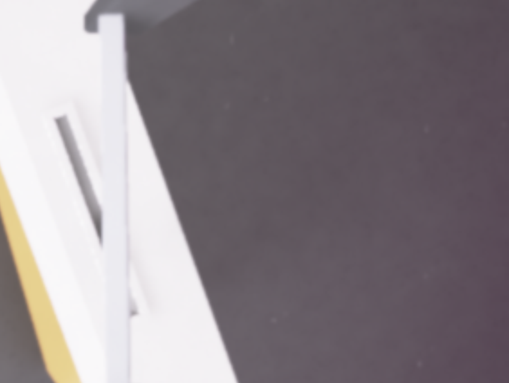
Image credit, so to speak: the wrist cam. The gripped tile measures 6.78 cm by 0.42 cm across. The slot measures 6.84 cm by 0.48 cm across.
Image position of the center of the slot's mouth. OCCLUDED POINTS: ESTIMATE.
x=97, y=216

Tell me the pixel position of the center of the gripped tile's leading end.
x=122, y=214

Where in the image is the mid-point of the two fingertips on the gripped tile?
x=113, y=211

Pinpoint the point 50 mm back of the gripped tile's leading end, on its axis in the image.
x=119, y=212

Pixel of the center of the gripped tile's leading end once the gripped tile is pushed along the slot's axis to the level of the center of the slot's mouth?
x=102, y=214

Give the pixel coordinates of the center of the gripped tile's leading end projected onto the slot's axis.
x=117, y=216

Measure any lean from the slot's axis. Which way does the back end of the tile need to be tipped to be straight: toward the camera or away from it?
The back end needs to be tipped away from the camera.

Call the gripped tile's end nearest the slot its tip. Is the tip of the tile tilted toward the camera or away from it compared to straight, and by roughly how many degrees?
Away from the camera, 20.4°

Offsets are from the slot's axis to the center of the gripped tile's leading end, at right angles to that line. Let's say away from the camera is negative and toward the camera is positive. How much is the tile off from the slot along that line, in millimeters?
-1 mm

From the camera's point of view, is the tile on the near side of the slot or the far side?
The far side.

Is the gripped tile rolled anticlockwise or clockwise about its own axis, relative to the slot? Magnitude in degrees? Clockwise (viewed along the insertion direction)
clockwise, 20.0°

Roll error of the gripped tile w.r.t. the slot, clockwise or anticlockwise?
clockwise
